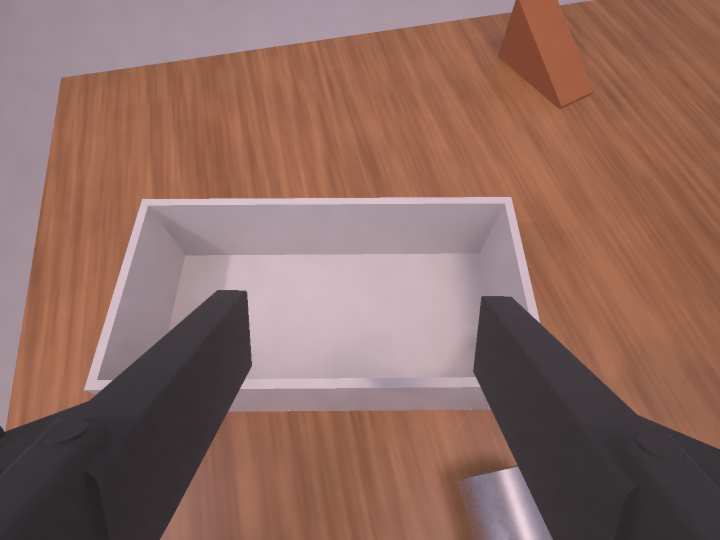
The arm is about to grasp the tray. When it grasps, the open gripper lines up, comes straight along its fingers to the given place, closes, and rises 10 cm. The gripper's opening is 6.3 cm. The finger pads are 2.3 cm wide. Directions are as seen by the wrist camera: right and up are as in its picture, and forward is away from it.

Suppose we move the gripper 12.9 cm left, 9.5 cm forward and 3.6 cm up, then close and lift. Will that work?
Yes.
